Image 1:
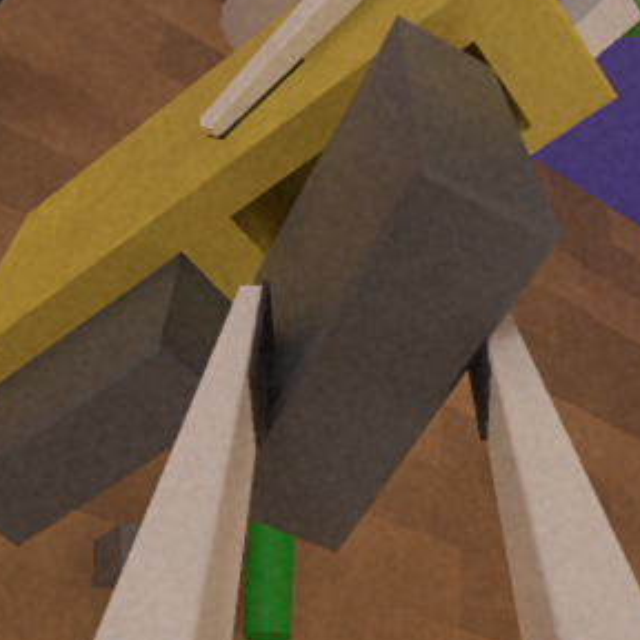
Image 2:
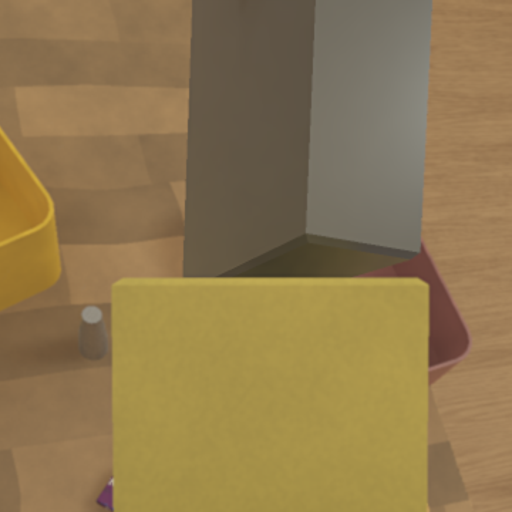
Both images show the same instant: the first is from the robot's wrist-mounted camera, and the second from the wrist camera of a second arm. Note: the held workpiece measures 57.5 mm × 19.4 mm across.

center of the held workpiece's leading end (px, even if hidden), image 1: [367, 176]
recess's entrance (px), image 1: [377, 172]
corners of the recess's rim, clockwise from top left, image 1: [229, 217], [474, 40], [532, 126], [294, 287]
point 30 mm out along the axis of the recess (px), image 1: [385, 244]
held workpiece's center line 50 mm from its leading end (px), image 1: [371, 307]
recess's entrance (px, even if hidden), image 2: [258, 326]
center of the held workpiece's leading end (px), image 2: [278, 281]
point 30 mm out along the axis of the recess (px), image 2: [257, 161]
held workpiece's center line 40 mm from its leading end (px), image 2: [287, 60]
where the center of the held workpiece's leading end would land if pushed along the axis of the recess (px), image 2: [278, 326]
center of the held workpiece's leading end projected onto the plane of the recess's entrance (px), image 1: [365, 158]
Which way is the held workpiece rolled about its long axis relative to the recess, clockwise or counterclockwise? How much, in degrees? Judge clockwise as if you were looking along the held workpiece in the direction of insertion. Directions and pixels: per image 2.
counterclockwise, 25 degrees
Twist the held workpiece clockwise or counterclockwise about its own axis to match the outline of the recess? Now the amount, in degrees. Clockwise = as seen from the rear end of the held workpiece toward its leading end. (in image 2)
clockwise, 25 degrees
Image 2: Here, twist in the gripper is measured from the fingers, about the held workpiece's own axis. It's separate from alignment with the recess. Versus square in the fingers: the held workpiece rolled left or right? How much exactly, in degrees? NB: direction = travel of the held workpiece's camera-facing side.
left, 30 degrees
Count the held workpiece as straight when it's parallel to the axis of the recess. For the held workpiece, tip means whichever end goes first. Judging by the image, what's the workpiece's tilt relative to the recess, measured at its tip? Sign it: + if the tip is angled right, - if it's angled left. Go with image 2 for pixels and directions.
-2°
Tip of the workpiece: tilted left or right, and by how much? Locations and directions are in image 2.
Left by 2°
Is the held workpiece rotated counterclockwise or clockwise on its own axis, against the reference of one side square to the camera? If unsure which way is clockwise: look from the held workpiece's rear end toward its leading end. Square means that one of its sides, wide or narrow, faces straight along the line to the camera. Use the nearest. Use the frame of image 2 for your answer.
counterclockwise
